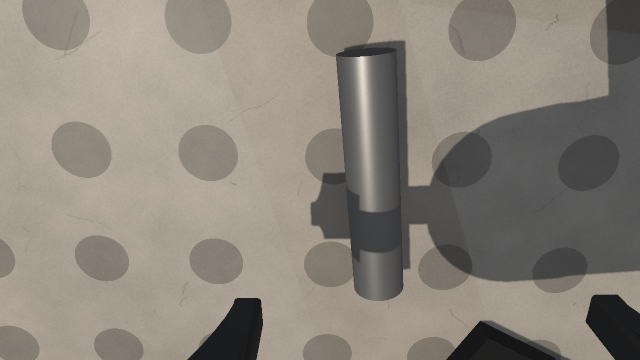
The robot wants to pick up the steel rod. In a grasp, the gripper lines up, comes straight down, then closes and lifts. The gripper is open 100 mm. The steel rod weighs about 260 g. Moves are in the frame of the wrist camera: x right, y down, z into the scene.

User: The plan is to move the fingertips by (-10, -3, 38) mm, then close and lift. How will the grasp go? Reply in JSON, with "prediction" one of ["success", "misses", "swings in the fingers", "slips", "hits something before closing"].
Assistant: {"prediction": "misses"}

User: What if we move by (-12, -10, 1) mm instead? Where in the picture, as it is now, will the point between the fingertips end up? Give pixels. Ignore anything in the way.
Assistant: (385, 276)

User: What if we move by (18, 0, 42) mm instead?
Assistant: (444, 280)

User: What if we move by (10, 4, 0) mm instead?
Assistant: (457, 323)

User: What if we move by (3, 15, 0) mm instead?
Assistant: (432, 358)

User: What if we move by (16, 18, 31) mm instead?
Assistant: (448, 334)

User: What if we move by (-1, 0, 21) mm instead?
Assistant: (408, 292)

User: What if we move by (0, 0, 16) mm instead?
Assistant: (413, 296)
